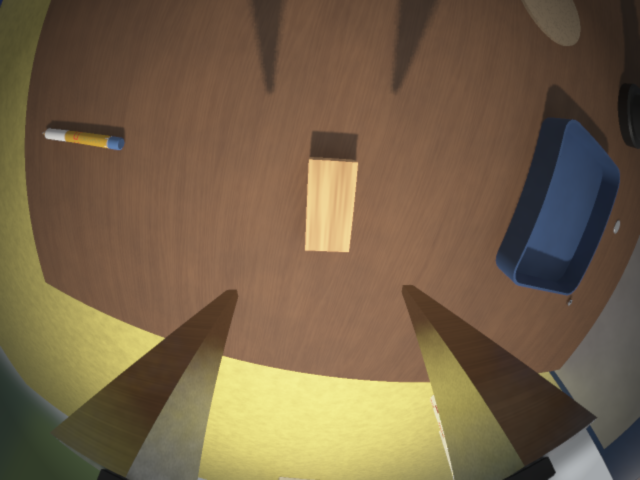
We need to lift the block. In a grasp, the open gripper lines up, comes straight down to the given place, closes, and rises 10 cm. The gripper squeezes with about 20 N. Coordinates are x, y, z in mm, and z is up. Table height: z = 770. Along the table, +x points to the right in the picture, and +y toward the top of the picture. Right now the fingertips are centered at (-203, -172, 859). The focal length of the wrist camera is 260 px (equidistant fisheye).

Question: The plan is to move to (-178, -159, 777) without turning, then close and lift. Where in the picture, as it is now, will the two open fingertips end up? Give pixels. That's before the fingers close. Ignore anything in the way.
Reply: (299, 211) and (403, 209)

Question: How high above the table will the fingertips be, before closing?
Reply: 7 mm

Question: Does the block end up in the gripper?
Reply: Yes
